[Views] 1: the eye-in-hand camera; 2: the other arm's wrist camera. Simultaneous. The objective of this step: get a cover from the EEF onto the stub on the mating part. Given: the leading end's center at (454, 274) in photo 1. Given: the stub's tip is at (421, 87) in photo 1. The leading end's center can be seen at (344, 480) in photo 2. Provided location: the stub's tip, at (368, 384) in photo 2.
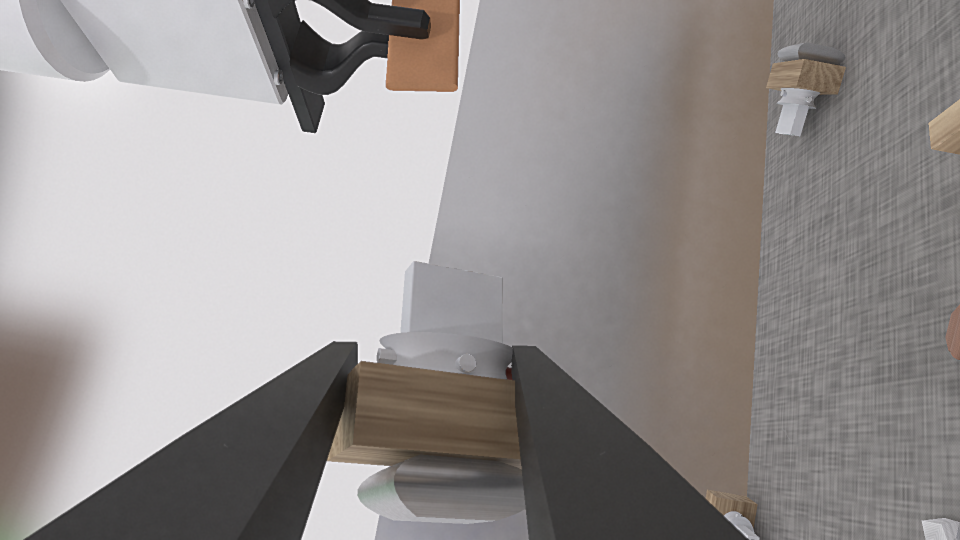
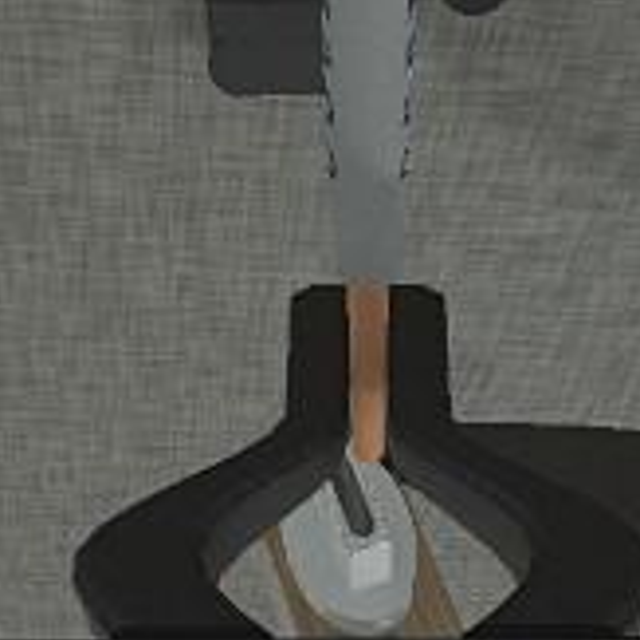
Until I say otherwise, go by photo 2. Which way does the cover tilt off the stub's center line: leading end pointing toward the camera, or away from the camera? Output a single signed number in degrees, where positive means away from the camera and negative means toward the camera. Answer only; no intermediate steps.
1.1

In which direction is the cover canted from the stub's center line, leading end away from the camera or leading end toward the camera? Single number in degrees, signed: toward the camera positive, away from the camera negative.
-1.1

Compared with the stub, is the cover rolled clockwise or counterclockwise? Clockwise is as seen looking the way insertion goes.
clockwise

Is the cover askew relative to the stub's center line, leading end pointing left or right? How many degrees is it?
left, 0.4°

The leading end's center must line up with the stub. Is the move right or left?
right

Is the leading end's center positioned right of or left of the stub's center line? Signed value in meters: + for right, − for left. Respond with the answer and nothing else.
-0.0039

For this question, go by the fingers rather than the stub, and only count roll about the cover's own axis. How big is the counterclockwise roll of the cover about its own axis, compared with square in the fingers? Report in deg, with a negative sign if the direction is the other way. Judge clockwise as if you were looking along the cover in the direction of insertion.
-21.0

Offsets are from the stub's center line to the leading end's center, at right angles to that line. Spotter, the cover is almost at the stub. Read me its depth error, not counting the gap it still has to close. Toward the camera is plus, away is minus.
-11.2 mm

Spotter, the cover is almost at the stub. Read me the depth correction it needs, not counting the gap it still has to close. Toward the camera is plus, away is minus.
+11.2 mm
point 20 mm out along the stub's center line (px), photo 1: (418, 143)
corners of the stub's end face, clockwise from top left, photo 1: (385, 82), (457, 83), (457, 92), (386, 90)
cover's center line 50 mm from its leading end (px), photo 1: (446, 463)
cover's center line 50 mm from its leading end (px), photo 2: (349, 576)
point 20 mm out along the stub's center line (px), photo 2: (368, 447)
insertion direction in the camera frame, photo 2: [0.02, -0.49, -0.87]
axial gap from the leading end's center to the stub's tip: 0.0591 m
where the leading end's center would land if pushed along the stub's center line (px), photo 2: (336, 309)
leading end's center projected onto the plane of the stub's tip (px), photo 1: (458, 96)

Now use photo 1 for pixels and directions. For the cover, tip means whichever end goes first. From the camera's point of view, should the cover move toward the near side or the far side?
Toward the near side.

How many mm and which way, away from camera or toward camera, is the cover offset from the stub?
3.6 mm away from the camera.
